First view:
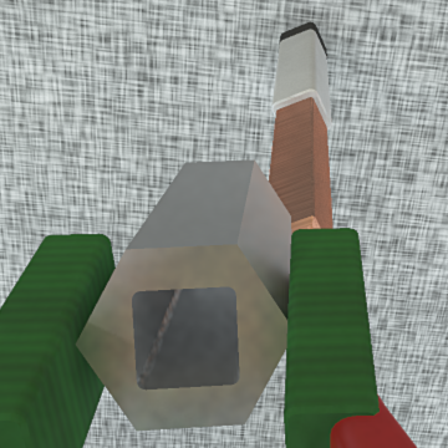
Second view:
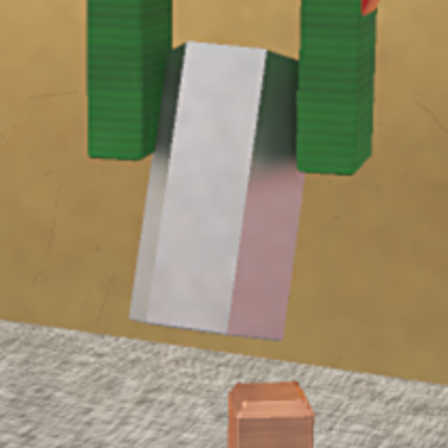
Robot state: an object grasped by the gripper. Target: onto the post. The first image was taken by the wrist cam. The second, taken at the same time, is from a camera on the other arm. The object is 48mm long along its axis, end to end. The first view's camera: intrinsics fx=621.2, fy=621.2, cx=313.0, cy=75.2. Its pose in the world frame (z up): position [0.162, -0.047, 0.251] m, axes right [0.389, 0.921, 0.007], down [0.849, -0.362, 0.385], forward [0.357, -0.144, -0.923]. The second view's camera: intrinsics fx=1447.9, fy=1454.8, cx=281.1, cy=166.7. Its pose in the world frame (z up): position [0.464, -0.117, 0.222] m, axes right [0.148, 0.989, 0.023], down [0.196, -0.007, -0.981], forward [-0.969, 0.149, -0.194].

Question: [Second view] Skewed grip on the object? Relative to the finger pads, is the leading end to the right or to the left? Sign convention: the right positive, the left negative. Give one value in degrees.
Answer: -3
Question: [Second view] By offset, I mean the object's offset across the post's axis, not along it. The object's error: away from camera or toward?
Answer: Away from the camera.
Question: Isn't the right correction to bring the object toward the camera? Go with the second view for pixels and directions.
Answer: Yes
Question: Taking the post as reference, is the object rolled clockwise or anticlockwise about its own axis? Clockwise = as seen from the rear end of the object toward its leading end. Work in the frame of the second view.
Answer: clockwise
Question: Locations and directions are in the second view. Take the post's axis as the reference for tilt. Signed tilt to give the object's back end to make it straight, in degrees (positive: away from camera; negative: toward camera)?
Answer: -16°
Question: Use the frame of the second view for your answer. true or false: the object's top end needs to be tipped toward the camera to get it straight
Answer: true
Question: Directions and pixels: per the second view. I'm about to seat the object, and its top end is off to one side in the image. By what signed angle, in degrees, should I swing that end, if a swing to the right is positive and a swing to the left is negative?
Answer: -7°
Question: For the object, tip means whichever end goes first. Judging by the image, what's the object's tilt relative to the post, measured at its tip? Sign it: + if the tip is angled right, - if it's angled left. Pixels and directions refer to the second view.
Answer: -7°
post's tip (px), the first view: [298, 252]
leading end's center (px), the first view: [222, 218]
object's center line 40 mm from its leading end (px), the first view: [194, 310]
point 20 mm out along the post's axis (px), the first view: [297, 320]
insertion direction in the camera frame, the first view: [-0.01, -0.39, 0.92]
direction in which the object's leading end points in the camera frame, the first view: [-0.05, -0.09, 0.99]
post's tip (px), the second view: [270, 391]
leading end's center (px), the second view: [204, 330]
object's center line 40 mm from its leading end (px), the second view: [236, 102]
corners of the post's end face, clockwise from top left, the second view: [235, 381], [297, 379], [307, 401], [242, 403]
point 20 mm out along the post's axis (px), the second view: [273, 272]
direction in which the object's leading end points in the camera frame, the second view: [-0.14, 0.99, -0.09]
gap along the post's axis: 5 mm
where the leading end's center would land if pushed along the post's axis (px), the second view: [204, 358]
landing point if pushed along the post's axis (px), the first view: [225, 204]
